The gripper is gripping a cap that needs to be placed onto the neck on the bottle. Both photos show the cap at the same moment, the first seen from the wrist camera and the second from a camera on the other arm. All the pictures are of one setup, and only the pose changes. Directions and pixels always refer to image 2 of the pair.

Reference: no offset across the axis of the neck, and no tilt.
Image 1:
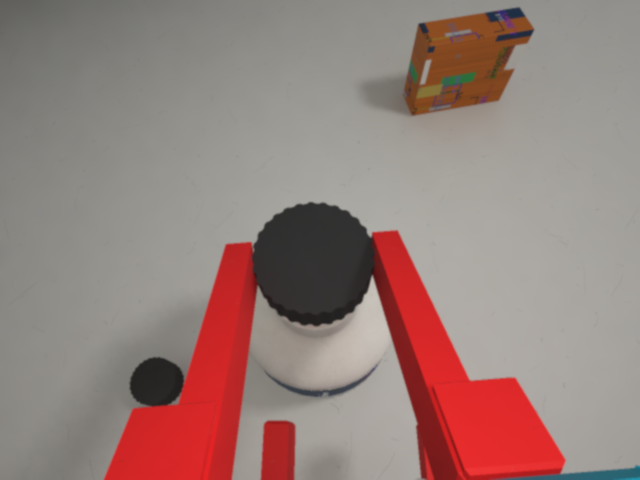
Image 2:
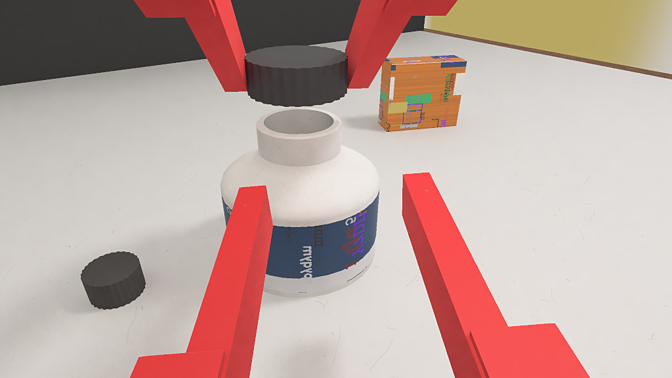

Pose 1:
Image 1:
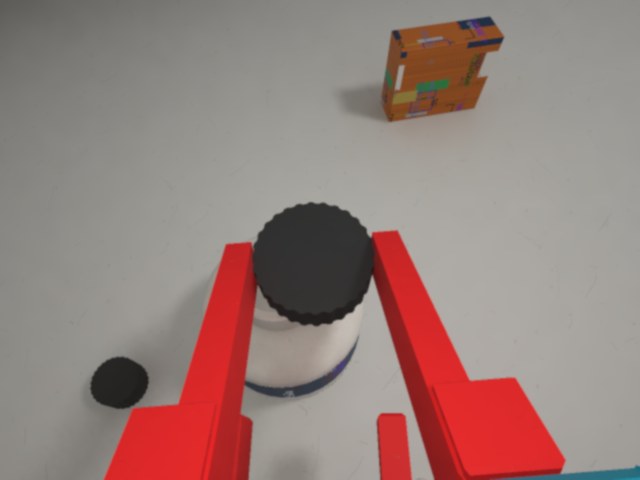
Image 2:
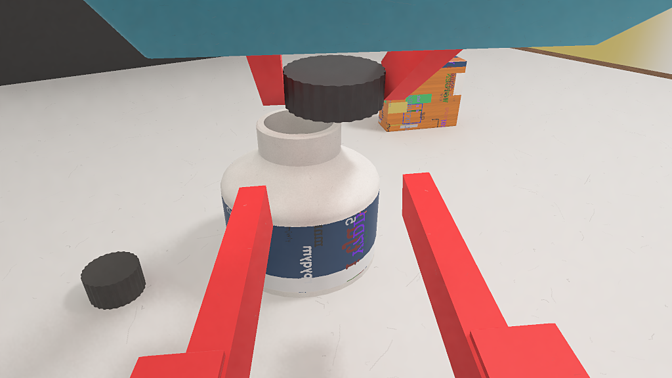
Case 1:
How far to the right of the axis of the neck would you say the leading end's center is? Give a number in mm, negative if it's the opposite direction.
20

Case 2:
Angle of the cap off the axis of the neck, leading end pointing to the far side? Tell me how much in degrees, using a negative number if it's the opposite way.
3

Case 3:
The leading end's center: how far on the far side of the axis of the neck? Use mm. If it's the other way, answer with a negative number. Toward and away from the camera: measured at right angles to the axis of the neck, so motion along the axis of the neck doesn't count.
-3
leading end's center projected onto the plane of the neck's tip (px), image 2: (334,122)

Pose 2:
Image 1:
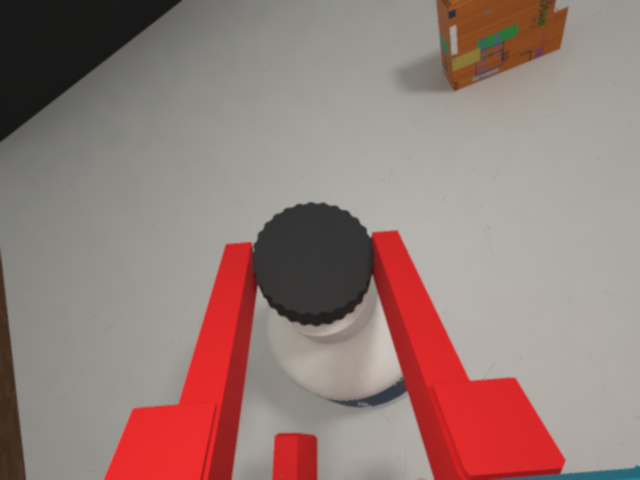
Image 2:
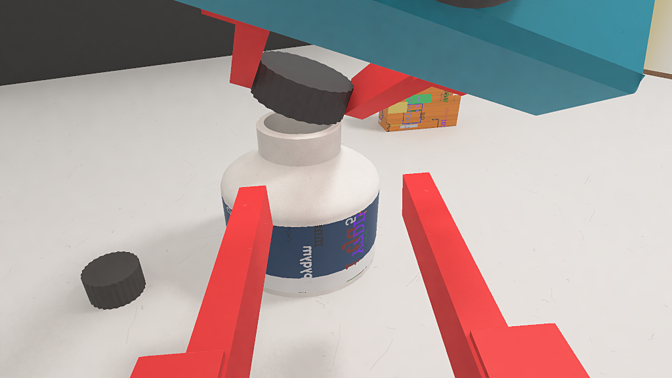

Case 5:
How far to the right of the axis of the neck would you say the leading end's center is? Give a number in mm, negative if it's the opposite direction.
0

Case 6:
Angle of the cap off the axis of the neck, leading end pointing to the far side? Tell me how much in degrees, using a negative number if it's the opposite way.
2

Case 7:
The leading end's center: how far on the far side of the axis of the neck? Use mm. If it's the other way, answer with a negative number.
5
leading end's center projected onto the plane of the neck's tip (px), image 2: (298,117)

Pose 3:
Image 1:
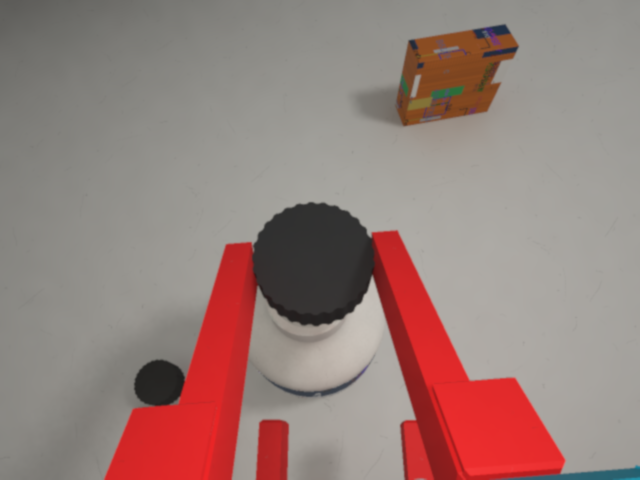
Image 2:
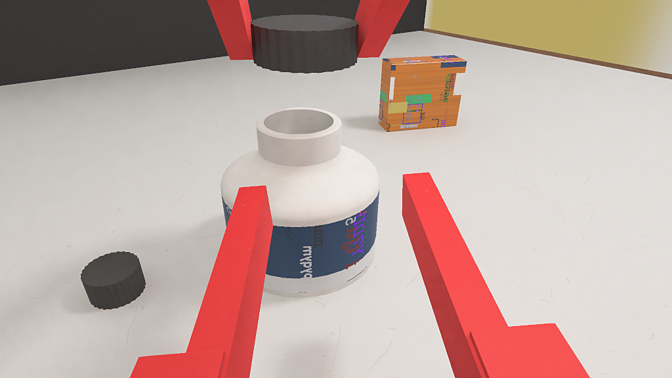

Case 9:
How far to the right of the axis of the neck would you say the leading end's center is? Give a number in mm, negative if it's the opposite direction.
5

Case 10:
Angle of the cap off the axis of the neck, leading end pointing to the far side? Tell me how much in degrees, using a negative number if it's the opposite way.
0

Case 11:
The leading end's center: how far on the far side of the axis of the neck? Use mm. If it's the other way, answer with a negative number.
-1
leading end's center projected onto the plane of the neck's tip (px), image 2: (307,121)

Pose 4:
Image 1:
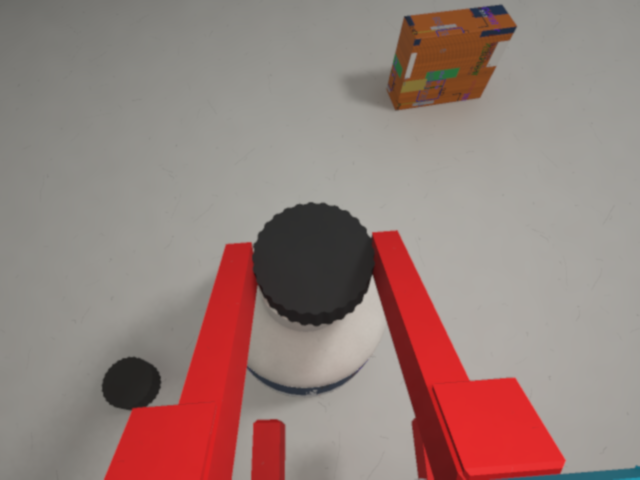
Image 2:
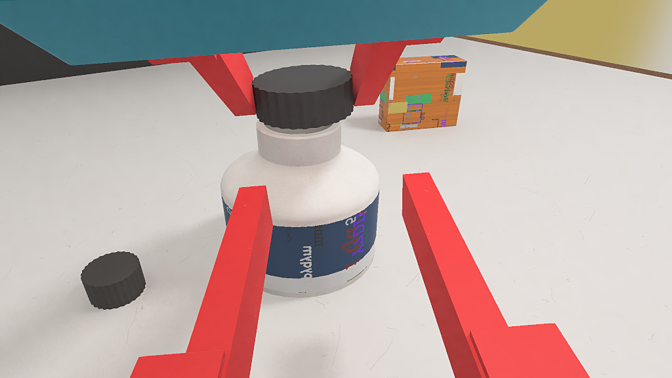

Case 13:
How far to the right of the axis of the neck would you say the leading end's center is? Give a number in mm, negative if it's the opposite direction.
4

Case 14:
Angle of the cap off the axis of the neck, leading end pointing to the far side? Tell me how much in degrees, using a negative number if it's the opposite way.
0

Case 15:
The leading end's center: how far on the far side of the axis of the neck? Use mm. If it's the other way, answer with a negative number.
-1
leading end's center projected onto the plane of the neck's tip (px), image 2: (305,121)
